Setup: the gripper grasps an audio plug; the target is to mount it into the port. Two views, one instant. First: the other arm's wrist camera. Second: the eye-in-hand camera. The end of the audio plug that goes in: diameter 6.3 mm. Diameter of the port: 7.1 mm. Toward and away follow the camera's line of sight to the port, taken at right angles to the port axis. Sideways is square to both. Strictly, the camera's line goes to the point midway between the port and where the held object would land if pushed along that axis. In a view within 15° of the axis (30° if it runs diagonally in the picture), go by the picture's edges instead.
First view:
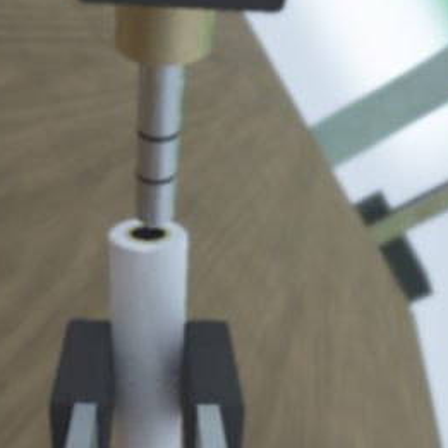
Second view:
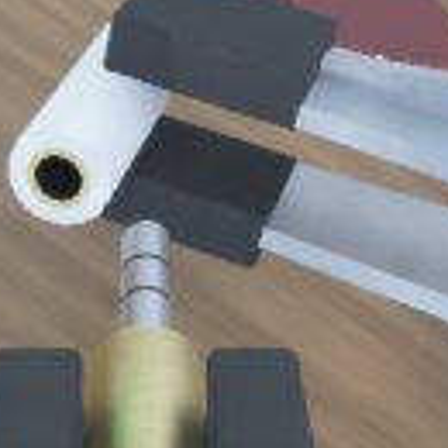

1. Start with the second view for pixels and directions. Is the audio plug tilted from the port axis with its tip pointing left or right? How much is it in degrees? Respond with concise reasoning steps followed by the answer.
Tip at (146, 238)
30 mm back along its center line: (145, 372)
If it were straight, that would be at (80, 363)
The difference has a component of 59.6 px right
At about 8.66 px/mm, that's 59.6 / 8.66 = 6.9 mm
Its tail end leans asin(6.9 / 30) = 13° that way, so its tip points left
=> 13° left
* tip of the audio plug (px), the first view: (153, 219)
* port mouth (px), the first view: (147, 233)
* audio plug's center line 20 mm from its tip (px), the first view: (158, 110)
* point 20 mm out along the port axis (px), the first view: (148, 131)
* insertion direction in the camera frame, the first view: [0.01, 0.86, 0.50]
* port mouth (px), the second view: (58, 178)
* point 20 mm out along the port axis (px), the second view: (11, 247)
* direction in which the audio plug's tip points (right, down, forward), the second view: [0.03, -0.58, 0.81]
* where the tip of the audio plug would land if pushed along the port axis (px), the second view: (164, 204)
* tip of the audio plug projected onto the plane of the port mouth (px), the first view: (153, 270)
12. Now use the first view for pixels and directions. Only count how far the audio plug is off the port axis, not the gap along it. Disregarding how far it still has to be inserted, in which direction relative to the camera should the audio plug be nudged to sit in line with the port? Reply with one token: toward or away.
away
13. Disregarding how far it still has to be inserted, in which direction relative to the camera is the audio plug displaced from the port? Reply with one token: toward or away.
toward
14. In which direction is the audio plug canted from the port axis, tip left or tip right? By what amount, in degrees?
2° left
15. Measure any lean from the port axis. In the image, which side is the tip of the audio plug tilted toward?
Left
